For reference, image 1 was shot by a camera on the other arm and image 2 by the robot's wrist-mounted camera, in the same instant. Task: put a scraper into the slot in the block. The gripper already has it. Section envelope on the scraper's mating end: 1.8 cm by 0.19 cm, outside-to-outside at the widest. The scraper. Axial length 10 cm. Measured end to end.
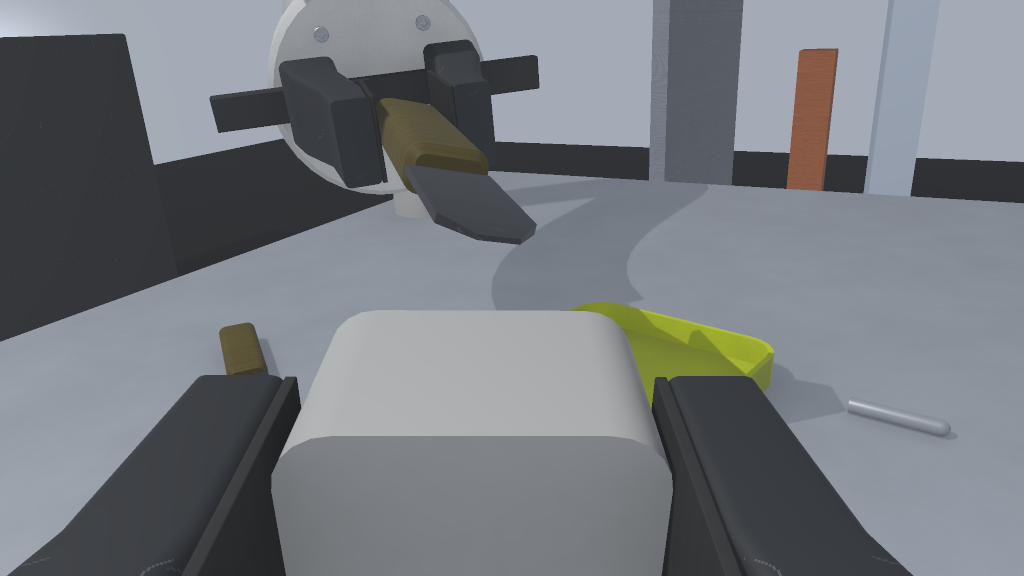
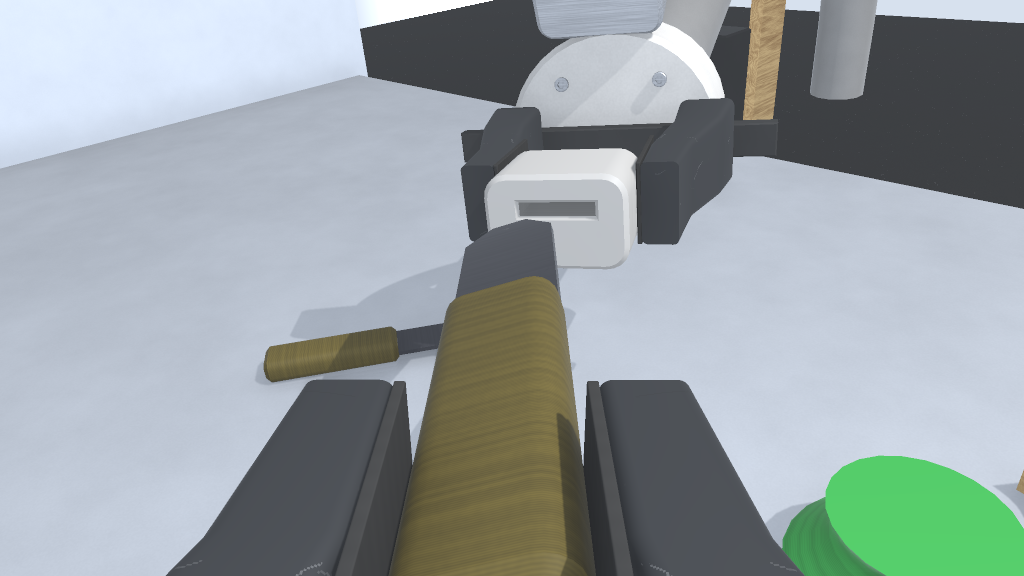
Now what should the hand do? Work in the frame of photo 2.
Tilt the scraper's back end 16 degrees to the left, pivoting on its tip. Twist it 12 degrees clockwise, as seen from its back end. Shift the scraper 3.2 mm to the right and 6.0 mm toward the bottom of the picture. Then slide it straight in.

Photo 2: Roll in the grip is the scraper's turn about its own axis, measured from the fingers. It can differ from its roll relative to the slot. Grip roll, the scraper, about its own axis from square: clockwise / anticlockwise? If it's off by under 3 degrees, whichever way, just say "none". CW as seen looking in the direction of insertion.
Anticlockwise
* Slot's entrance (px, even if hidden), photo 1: (477, 368)
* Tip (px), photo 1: (499, 239)
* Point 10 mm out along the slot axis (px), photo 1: (479, 330)
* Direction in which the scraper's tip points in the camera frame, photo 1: [0.29, 0.40, -0.87]
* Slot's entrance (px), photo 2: (555, 210)
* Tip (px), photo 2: (509, 225)
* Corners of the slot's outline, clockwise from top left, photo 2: (517, 203), (594, 203), (595, 217), (518, 216)
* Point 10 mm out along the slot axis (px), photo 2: (545, 223)
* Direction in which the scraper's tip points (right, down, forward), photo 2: [0.01, -0.42, 0.91]
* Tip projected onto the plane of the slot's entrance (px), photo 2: (543, 185)
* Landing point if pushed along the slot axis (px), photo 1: (497, 325)

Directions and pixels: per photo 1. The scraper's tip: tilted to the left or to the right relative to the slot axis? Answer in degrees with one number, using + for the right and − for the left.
+16

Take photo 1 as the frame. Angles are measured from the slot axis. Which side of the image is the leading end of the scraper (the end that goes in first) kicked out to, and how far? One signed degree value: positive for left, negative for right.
-16°

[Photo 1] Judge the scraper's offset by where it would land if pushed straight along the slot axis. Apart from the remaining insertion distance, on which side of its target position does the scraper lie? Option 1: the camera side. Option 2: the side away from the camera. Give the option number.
1

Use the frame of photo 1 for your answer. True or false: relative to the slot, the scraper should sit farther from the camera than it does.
True

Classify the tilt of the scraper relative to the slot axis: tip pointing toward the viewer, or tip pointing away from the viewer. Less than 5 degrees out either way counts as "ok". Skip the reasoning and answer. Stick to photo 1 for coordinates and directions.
ok

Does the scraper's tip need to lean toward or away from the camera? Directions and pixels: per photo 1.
It needs to lean away from the camera.
